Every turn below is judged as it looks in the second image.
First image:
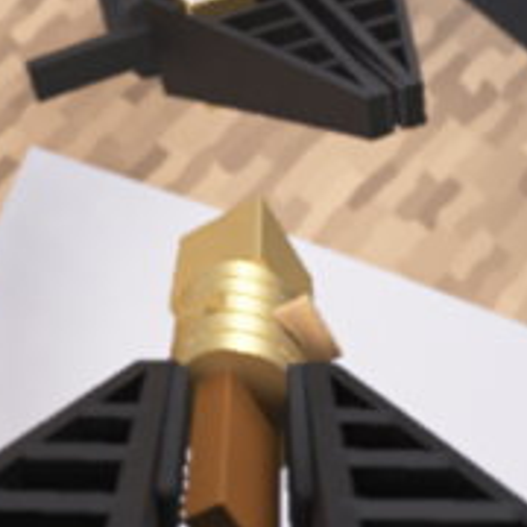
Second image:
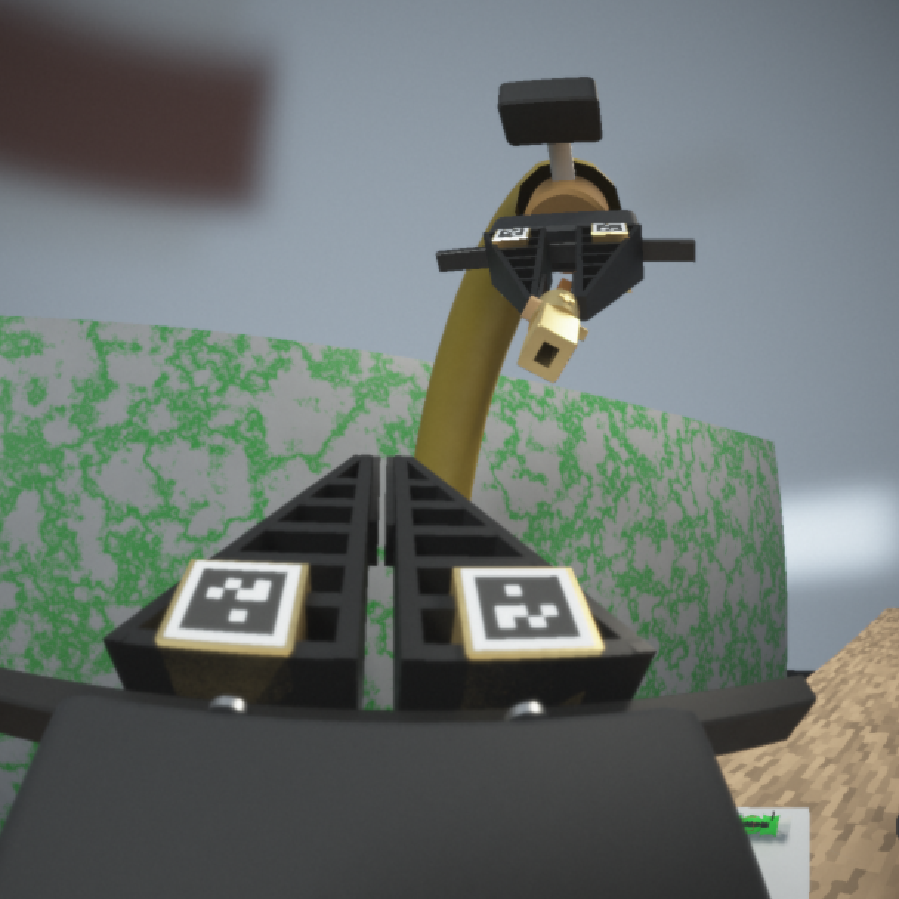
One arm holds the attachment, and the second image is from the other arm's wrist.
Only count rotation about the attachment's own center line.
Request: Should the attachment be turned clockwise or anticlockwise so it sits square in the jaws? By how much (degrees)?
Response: anticlockwise, 31.5 degrees
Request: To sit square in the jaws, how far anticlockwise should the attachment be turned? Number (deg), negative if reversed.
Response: +31.5
